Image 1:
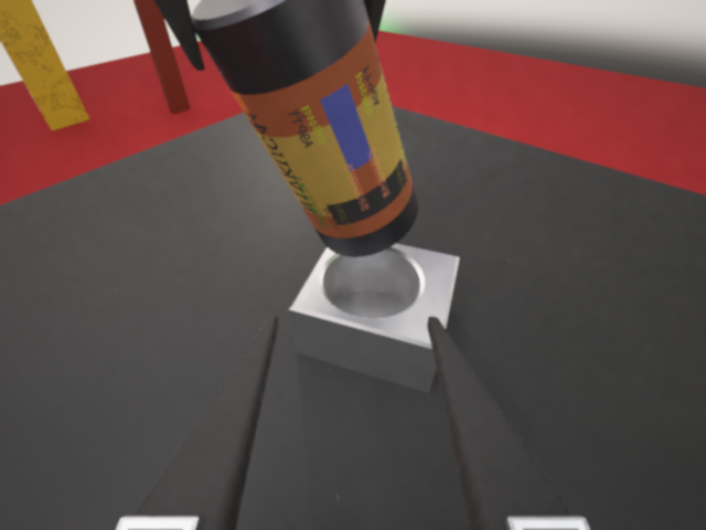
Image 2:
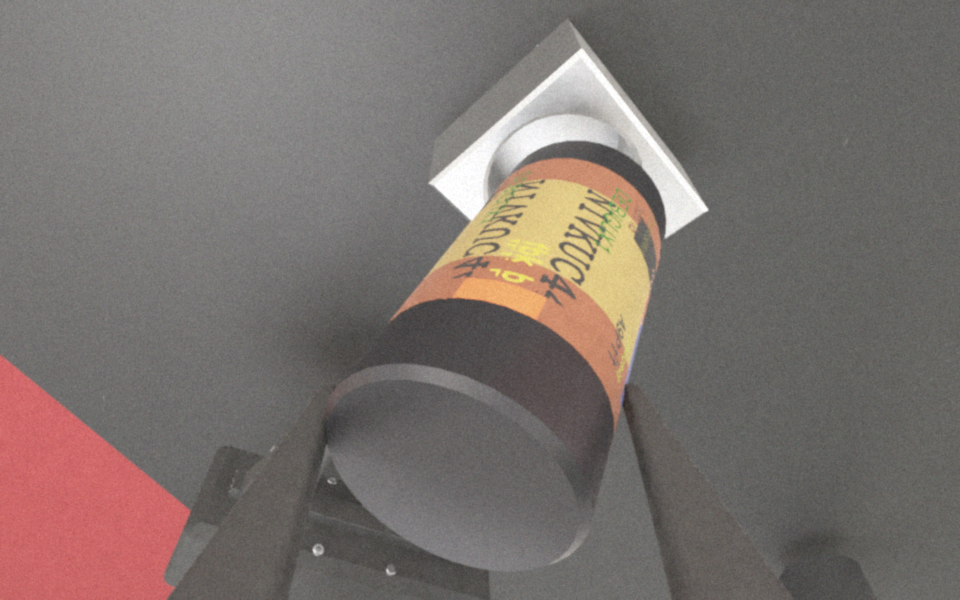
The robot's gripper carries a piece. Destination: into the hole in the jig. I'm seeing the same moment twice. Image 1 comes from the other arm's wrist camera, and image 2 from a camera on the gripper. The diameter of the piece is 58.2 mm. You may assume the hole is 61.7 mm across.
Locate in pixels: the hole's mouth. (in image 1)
(371, 277)
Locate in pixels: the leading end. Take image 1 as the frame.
(368, 218)
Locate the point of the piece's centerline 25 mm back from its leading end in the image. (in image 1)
(354, 185)
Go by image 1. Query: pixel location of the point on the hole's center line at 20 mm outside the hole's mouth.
(372, 253)
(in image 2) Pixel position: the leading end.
(580, 219)
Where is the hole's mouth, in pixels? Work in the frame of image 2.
(562, 190)
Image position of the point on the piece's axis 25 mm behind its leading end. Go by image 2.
(562, 254)
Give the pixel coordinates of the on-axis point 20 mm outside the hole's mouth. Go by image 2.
(568, 214)
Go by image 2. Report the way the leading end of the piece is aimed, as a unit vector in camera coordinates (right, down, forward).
[0.35, -0.55, 0.76]
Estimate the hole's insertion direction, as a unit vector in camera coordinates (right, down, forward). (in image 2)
[0.00, -0.61, 0.79]
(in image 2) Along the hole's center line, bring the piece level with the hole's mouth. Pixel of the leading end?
(567, 169)
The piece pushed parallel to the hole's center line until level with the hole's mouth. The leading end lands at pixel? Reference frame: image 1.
(366, 268)
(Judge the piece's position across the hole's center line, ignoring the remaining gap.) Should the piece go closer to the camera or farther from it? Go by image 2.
Farther
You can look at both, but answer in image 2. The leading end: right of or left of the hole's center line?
right
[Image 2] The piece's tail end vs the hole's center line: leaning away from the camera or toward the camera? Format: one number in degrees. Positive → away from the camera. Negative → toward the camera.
-8
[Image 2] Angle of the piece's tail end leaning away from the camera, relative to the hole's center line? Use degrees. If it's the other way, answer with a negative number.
-8
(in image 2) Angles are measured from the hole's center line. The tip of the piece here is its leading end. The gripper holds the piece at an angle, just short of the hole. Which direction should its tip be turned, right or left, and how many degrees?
Left, 19 degrees
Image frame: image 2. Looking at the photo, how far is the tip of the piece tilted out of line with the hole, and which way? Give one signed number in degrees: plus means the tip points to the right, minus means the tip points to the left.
19°
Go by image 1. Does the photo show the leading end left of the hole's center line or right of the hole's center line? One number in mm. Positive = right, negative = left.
-4
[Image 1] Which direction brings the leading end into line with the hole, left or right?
right
